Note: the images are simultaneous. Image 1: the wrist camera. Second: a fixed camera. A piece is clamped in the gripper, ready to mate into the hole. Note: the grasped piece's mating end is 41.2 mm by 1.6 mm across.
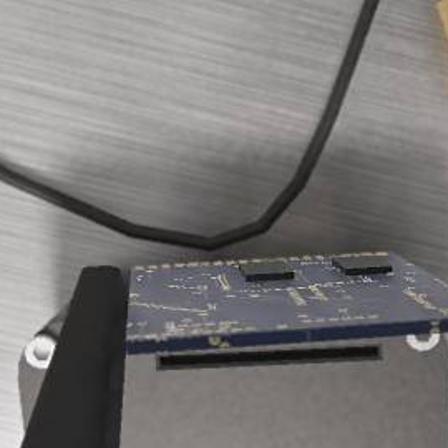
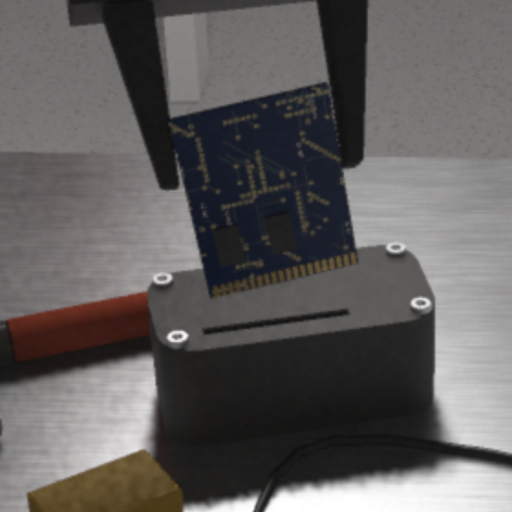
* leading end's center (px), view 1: [263, 263]
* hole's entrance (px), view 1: [269, 356]
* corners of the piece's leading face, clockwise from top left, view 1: [132, 266], [389, 251], [390, 261], [133, 276]
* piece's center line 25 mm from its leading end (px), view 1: [283, 289]
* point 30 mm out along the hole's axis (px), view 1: [266, 401]
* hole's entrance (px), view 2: [276, 321]
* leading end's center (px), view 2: [284, 280]
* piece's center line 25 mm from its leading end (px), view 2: [268, 203]
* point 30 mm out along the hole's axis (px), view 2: [271, 233]
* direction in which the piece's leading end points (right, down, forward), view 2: [0.13, 0.77, 0.63]
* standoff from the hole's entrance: 29 mm
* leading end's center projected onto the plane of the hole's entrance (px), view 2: [288, 366]
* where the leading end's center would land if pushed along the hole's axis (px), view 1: [267, 239]
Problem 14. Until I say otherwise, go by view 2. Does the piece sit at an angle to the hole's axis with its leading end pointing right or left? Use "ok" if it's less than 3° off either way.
right
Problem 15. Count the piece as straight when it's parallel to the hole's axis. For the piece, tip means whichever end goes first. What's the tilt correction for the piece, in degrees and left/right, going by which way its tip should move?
7.2° left
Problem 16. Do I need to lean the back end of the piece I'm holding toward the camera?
No.
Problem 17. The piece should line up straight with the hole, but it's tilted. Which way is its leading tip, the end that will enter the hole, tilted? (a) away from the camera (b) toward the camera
a
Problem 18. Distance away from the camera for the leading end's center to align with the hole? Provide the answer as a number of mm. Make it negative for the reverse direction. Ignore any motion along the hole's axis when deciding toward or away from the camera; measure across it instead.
22
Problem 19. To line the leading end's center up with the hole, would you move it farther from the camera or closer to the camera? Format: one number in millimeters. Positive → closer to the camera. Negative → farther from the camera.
-22
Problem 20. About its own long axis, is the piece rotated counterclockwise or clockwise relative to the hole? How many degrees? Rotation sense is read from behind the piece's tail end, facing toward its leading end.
0.3° clockwise
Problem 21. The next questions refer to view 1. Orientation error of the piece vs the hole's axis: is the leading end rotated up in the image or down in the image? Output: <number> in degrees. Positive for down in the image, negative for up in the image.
1.0
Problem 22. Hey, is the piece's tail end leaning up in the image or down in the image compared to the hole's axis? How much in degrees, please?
1.0° up
